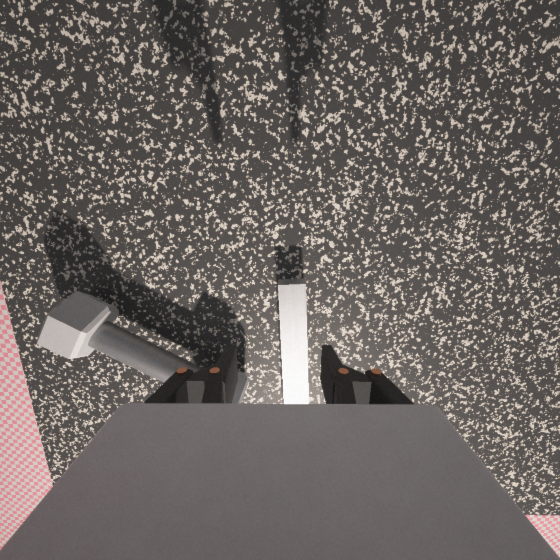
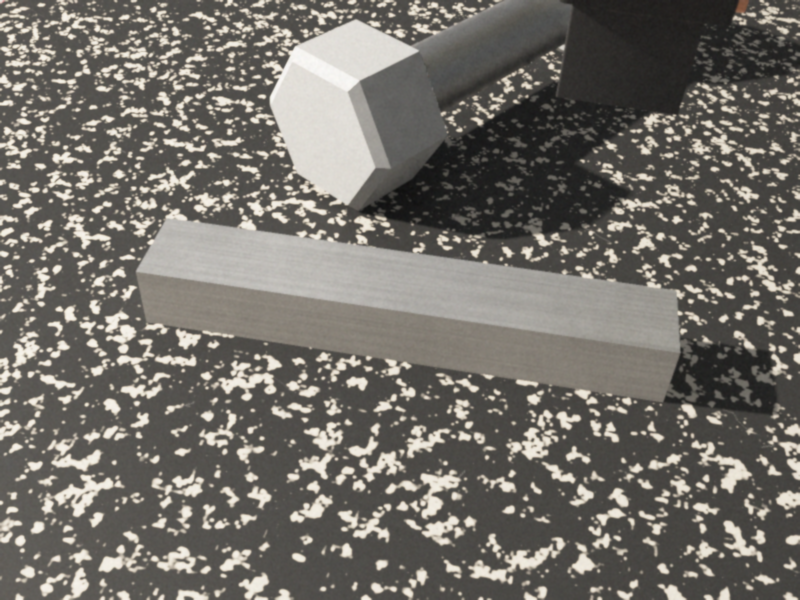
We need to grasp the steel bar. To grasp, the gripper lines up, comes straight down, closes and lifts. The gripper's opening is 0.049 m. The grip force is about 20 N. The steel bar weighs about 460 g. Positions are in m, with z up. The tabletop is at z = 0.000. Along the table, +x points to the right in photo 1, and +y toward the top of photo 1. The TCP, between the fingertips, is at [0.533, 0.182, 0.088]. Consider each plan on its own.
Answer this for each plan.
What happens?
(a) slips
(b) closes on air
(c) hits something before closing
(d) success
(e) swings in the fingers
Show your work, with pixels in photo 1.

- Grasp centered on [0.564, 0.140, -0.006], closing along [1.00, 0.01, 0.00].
Open fingertips: [286, 346] and [336, 346]
Their height above the table: -0.006 m
Way in: a finger hits the steel bar at [282, 372].
Answer: c

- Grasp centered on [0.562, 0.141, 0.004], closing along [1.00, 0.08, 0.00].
Open fingertips: [284, 352] and [336, 348]
Their height above the table: 0.004 m
Way in: a finger hits the steel bar at [282, 372].
Answer: c

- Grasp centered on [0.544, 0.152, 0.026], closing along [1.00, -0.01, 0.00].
Open fingertips: [263, 352] and [321, 352]
Their height above the table: 0.026 m
Way in: clear.
Between the pads: nothing. They close 0.007 m short of it.
Answer: b

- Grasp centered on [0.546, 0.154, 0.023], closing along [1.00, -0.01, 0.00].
Open fingertips: [265, 348] and [322, 348]
Their height above the table: 0.023 m
Way in: clear.
Between the pads: nothing. They close 0.004 m short of it.
Answer: b

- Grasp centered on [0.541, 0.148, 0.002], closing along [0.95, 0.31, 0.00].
Open fingertips: [263, 350] and [313, 335]
Their height above the table: 0.002 m
Way in: a finger hits the dumbbell at [240, 390].
Answer: c
